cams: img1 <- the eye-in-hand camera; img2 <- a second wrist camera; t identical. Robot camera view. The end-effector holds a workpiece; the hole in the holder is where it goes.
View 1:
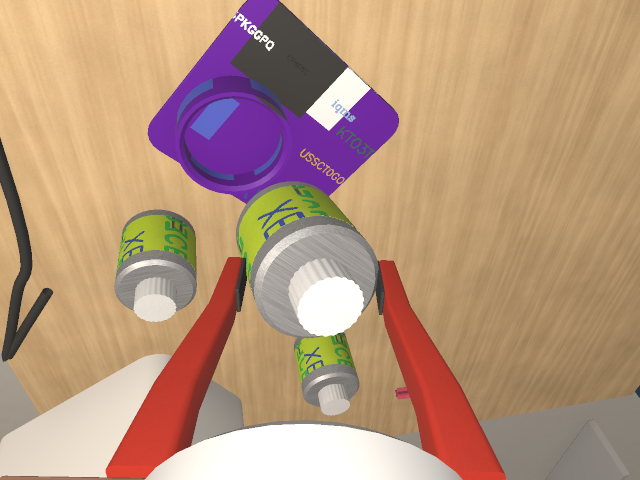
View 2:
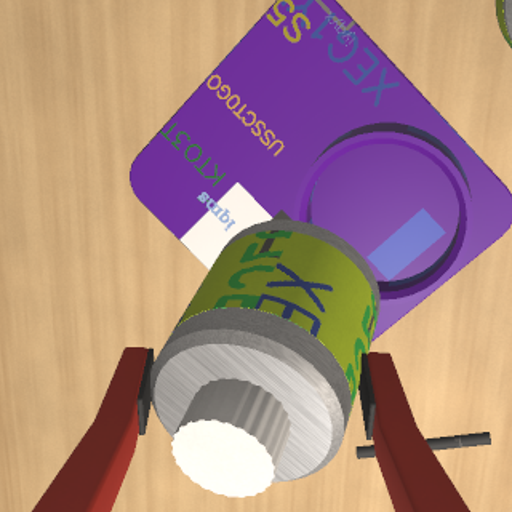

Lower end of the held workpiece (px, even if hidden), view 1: (287, 229)
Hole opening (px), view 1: (235, 146)
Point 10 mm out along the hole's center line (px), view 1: (236, 157)
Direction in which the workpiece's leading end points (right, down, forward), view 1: [-0.27, -0.42, 0.87]
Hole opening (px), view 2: (381, 222)
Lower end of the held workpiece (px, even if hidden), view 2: (297, 290)
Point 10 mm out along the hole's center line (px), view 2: (379, 230)
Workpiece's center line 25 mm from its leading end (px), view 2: (269, 353)
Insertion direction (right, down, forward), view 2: [0.20, -0.38, 0.91]
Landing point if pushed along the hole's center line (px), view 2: (331, 218)
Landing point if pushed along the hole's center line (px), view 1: (267, 144)
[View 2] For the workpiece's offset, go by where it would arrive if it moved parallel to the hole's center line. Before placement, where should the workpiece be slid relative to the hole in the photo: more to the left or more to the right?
It should be slid more to the right.
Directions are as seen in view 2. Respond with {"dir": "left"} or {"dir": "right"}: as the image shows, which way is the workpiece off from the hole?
{"dir": "left"}
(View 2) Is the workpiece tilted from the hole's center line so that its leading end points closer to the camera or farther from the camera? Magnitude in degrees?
16 degrees closer
